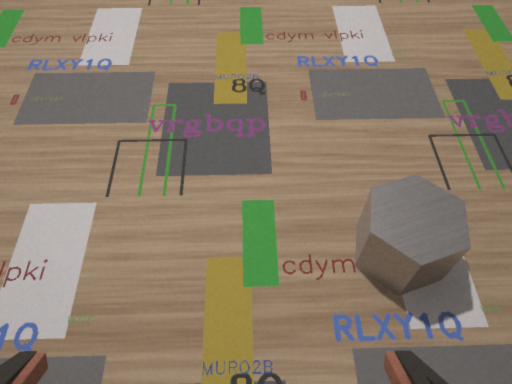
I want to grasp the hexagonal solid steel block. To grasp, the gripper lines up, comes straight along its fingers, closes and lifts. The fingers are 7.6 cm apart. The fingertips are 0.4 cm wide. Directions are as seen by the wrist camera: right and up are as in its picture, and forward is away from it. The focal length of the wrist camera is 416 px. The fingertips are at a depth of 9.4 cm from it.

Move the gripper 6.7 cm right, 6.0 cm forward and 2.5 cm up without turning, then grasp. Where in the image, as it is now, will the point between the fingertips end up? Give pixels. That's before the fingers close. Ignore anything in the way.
[412, 226]

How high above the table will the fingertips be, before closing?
2.3 cm

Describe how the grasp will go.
It's held firmly, and lifts cleanly.
